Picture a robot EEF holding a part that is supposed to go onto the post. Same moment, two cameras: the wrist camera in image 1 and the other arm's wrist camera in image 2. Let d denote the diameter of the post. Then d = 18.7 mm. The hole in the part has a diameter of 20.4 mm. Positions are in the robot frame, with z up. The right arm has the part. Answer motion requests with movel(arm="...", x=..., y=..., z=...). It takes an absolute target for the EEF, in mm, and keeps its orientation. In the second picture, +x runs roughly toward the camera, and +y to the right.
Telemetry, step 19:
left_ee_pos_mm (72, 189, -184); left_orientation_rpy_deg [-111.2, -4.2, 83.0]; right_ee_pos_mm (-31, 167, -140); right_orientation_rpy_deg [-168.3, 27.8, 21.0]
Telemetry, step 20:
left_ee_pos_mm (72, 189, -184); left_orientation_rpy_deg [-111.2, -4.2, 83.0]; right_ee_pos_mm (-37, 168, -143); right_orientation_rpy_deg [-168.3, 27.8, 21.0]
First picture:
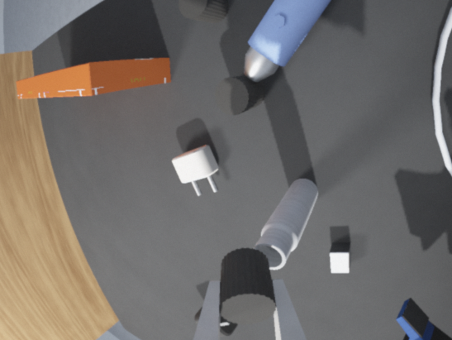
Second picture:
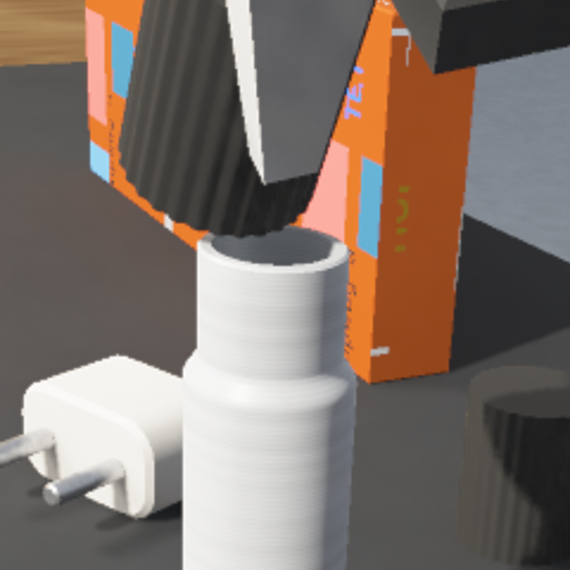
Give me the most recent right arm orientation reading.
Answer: [-168.3, 27.8, 21.0]

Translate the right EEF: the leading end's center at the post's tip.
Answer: movel(arm="right", x=-29, y=175, z=-150)
